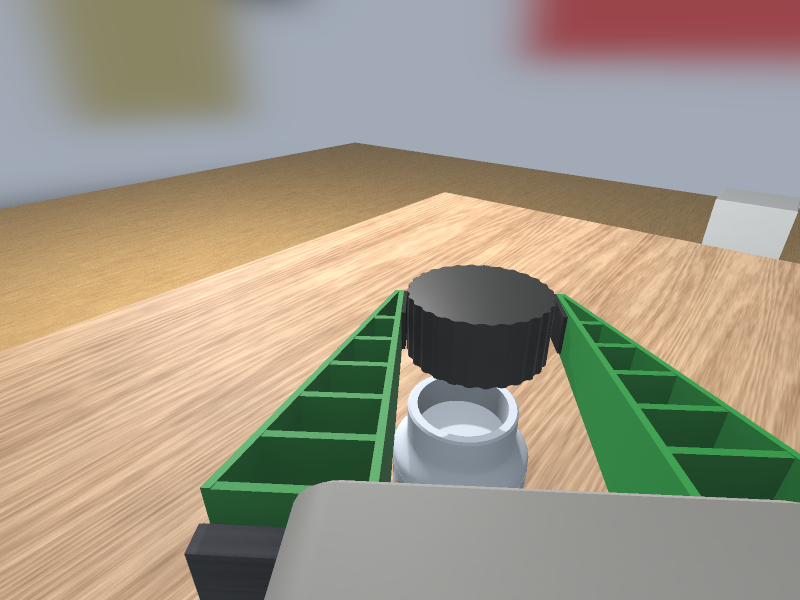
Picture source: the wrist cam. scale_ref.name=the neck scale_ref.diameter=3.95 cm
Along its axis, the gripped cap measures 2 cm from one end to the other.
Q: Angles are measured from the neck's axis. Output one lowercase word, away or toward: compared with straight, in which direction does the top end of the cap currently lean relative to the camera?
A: away
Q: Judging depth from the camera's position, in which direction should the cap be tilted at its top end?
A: Toward the camera's position
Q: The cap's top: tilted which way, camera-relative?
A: Away from the camera.
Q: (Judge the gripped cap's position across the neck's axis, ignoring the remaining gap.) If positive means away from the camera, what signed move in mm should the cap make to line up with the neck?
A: +4 mm
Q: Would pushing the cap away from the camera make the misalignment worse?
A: No
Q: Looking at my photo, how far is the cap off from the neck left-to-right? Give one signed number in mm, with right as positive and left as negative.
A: +3 mm
